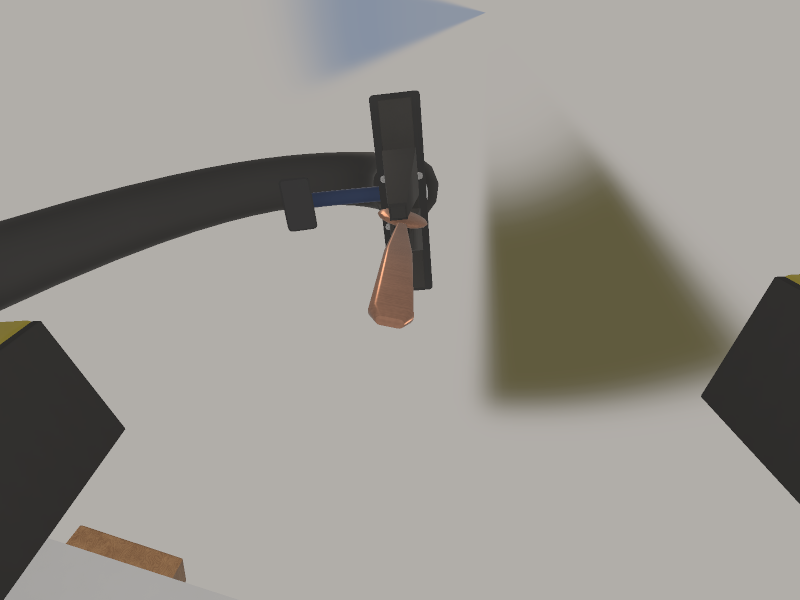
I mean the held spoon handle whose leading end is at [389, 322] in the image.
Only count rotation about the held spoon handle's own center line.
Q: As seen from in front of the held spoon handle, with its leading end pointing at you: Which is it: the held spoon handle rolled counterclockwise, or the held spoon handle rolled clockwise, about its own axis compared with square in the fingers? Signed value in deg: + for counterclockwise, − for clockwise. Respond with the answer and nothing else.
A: -17
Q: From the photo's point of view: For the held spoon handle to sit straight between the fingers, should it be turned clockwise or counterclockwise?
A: Counterclockwise
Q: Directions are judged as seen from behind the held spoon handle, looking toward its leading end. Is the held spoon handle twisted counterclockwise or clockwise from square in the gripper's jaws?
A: Counterclockwise
